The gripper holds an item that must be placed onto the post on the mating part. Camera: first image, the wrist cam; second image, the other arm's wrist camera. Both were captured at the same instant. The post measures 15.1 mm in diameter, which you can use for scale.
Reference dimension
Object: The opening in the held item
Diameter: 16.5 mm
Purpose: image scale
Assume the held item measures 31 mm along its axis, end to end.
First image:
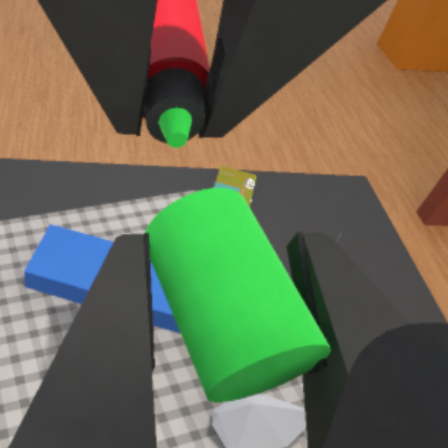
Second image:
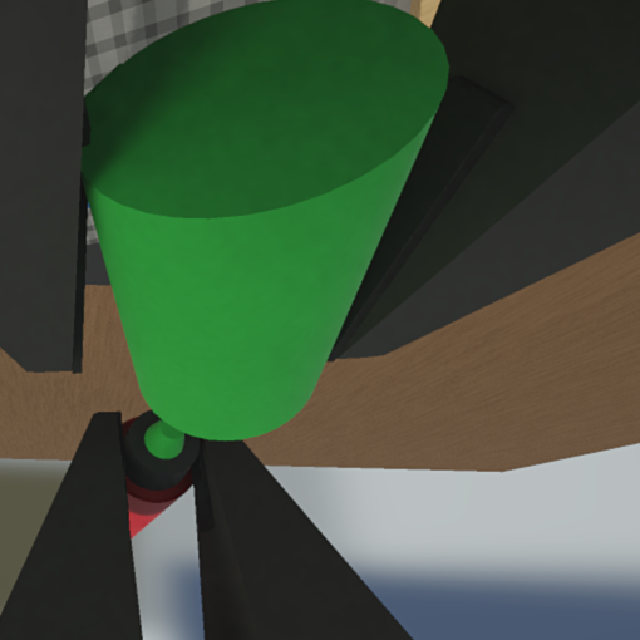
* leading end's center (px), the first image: (194, 224)
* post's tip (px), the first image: (177, 140)
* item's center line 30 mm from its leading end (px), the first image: (266, 371)
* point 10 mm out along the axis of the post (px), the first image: (180, 171)
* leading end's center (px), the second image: (221, 363)
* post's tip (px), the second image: (172, 427)
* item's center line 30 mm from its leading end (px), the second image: (235, 107)
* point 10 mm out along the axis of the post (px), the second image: (188, 403)
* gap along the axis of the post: 27 mm
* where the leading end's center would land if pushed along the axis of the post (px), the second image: (169, 439)
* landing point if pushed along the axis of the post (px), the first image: (182, 132)
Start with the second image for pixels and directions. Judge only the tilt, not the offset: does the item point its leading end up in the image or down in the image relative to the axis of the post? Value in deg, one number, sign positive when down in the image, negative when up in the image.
3.0
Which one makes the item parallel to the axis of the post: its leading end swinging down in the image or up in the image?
up
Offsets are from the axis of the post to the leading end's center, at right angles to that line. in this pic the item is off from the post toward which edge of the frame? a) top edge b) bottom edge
b
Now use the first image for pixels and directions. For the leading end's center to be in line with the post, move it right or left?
left
